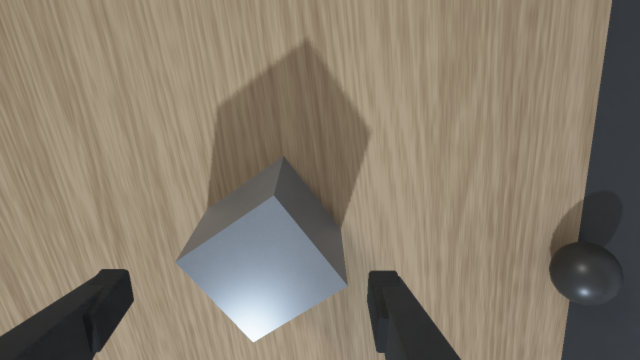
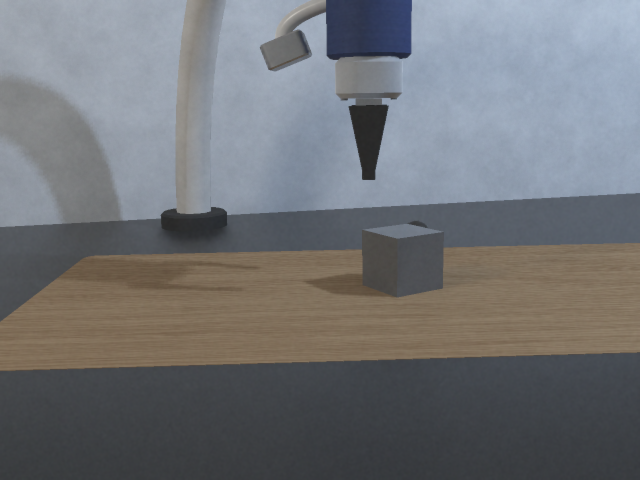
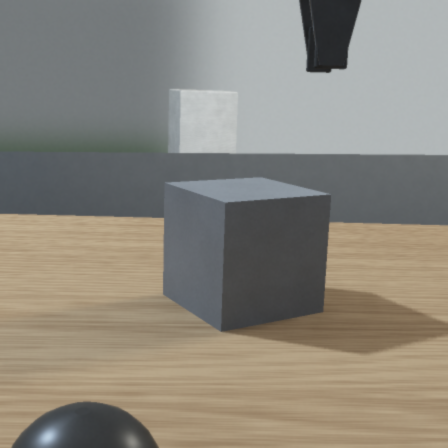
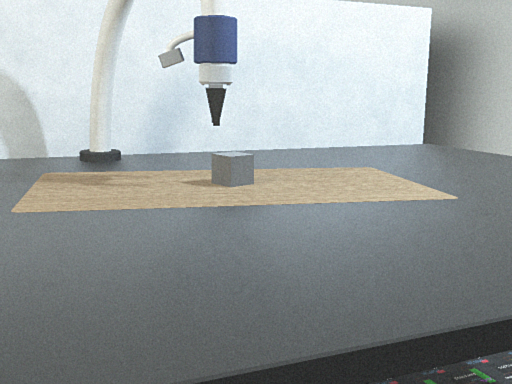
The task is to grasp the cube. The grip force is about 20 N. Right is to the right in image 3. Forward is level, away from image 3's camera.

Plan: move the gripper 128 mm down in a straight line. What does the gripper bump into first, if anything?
The table
